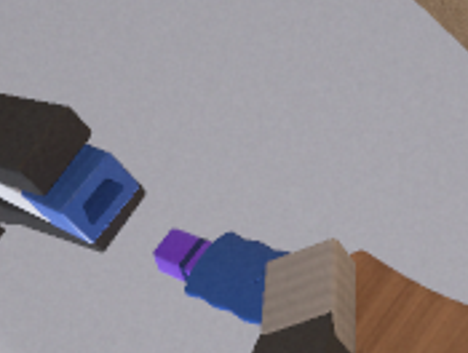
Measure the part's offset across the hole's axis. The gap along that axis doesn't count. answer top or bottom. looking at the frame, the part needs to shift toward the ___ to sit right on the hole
top
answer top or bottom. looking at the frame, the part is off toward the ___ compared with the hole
bottom
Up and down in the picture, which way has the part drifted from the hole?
Down
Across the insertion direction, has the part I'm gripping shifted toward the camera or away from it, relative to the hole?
It has shifted away from the camera.
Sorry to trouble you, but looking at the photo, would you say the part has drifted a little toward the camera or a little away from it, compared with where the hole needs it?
away
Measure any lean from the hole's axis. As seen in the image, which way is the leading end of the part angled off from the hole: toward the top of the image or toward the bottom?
bottom
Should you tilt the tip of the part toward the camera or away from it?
toward
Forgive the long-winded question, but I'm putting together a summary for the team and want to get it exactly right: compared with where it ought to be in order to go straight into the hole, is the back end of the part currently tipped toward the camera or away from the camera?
Toward
